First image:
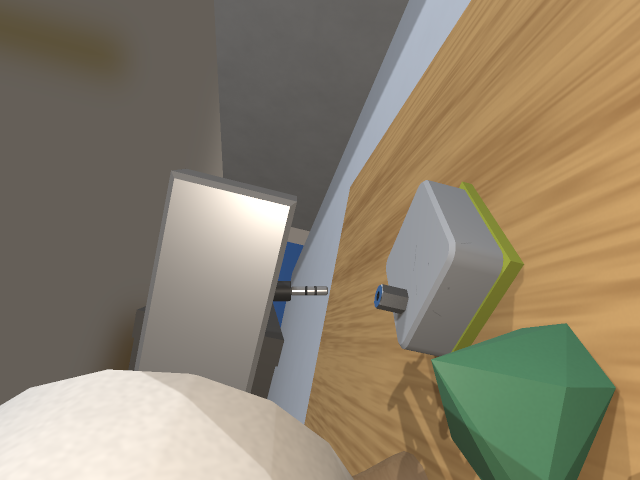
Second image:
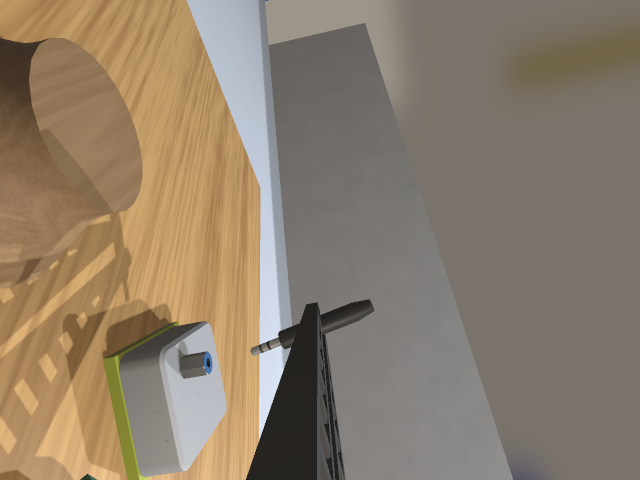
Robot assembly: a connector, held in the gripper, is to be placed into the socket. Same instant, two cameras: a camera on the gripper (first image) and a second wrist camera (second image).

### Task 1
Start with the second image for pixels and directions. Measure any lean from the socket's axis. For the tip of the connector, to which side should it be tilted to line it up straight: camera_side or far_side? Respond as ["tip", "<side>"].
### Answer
["tip", "camera_side"]

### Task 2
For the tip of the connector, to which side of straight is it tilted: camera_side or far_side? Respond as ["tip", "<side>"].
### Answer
["tip", "far_side"]

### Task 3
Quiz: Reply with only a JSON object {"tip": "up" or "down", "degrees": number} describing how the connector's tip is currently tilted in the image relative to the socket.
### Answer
{"tip": "down", "degrees": 11}

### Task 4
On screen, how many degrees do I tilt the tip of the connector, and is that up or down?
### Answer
11°, up

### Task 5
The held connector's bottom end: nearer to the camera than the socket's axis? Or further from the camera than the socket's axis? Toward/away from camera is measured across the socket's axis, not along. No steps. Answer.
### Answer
Nearer

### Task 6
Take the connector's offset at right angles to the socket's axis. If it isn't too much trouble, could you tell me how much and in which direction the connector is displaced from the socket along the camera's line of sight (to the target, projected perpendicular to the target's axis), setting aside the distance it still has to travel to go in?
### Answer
2 mm toward the camera

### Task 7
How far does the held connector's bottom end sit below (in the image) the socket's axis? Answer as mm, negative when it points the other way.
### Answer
-1

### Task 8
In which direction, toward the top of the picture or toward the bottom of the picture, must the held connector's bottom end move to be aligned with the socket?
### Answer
Down
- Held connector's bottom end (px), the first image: (327, 290)
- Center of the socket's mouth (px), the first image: (378, 296)
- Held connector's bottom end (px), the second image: (252, 352)
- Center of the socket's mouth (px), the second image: (208, 362)
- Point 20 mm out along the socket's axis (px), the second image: (254, 354)
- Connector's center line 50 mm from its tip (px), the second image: (365, 307)
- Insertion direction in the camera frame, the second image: [-0.98, 0.19, 0.08]
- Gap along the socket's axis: 20 mm
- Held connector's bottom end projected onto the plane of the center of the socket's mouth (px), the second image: (206, 360)
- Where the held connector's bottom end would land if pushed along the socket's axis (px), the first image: (377, 301)
